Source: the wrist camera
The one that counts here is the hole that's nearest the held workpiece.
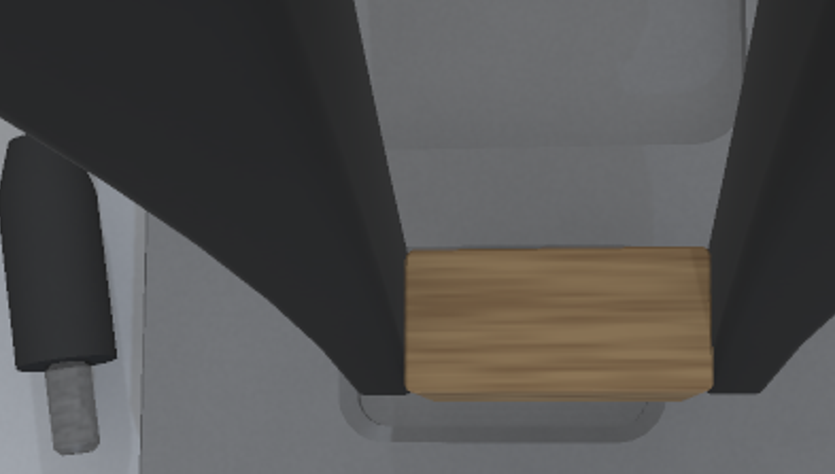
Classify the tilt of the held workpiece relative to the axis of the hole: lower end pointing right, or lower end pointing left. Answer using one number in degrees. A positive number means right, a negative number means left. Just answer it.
0.0

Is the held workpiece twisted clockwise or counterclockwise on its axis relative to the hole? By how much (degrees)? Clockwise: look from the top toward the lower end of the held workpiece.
0.0 degrees

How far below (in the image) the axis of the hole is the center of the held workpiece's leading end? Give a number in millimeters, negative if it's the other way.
0

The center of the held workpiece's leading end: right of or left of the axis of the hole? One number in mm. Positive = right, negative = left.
7

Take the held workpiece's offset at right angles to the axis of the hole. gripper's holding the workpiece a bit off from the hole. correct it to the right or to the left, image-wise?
to the left
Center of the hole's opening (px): (500, 343)
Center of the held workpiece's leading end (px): (557, 340)
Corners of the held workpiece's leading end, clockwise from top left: (428, 280), (687, 277), (689, 401), (428, 402)
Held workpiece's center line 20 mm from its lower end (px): (556, 321)
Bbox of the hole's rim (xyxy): [354, 260, 649, 425]
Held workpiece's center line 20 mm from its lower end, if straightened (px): (556, 321)
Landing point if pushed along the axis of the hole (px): (557, 345)
